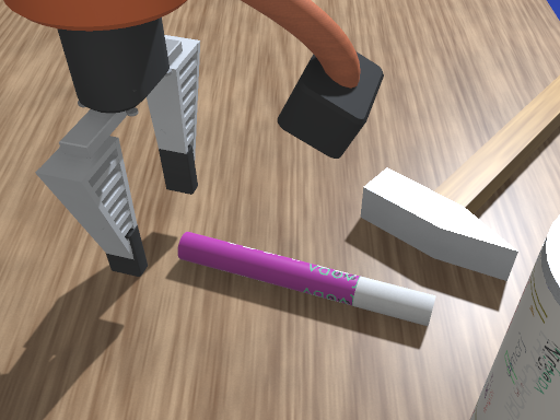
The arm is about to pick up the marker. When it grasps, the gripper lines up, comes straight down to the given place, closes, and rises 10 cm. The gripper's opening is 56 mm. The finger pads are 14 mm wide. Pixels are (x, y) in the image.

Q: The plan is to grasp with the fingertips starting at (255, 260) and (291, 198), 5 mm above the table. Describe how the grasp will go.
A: A finger hits the marker on the way in.
